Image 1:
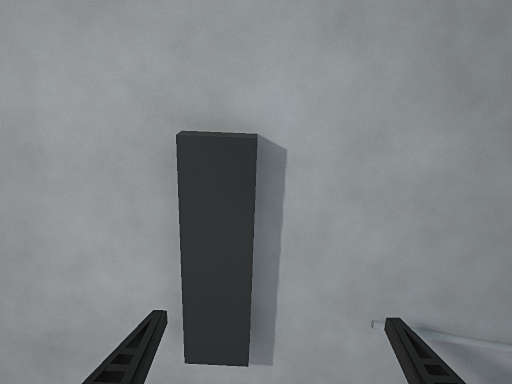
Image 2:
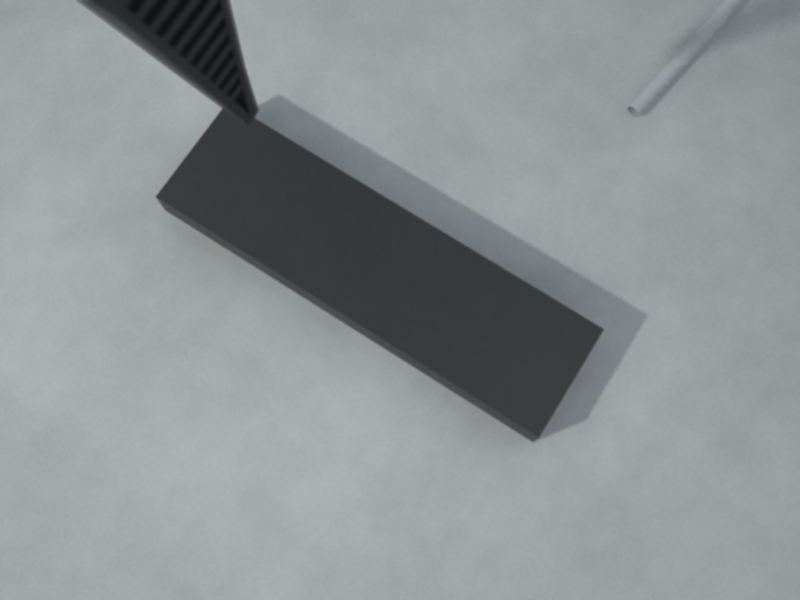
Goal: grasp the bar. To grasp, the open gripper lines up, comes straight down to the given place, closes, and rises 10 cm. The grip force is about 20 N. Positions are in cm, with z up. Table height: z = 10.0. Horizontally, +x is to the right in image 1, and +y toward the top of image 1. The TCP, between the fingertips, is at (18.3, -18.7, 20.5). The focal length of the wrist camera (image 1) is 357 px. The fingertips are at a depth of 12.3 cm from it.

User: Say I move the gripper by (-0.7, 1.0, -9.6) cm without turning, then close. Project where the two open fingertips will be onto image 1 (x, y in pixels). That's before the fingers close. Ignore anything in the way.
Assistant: (197, 195) and (324, 198)

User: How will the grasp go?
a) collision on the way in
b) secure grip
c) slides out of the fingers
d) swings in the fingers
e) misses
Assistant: a

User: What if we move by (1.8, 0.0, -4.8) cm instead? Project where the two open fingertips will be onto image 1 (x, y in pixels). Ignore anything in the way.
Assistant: (232, 250) and (392, 254)

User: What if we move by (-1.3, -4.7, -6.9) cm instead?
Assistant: (183, 304) and (314, 308)

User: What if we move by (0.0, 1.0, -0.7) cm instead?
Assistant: (170, 279) and (381, 285)
